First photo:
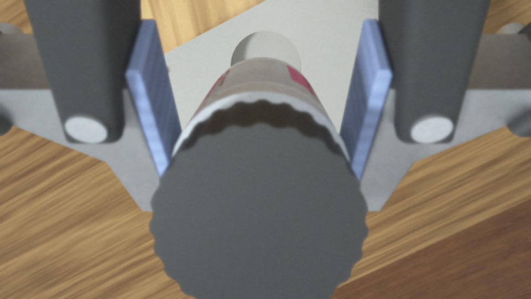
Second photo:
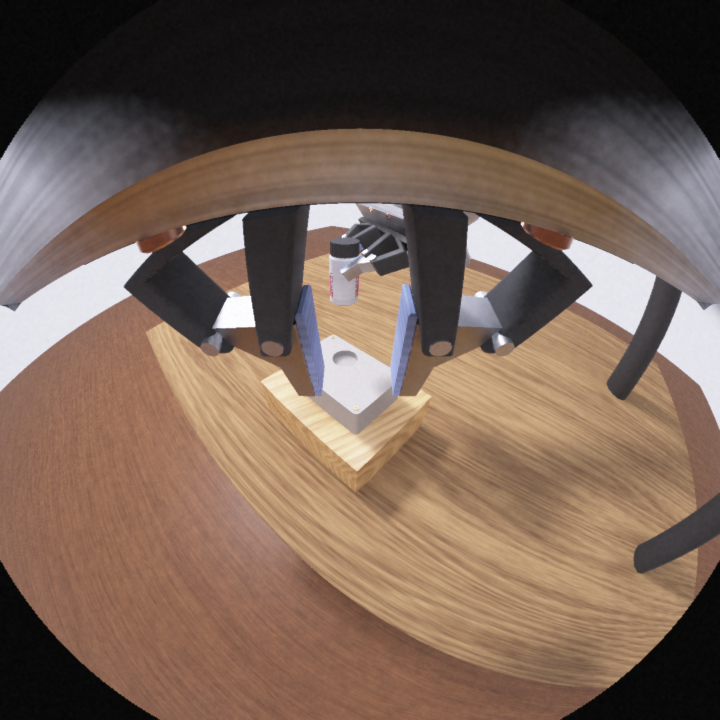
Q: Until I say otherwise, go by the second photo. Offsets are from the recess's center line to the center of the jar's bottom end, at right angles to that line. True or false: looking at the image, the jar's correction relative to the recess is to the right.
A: True
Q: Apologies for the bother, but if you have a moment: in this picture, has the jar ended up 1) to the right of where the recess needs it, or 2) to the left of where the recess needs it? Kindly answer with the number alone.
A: 2
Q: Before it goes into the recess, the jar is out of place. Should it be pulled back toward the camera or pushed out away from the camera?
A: Pushed out
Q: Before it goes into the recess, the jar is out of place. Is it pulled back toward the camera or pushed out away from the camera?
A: Pulled back
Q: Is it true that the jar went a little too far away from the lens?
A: No
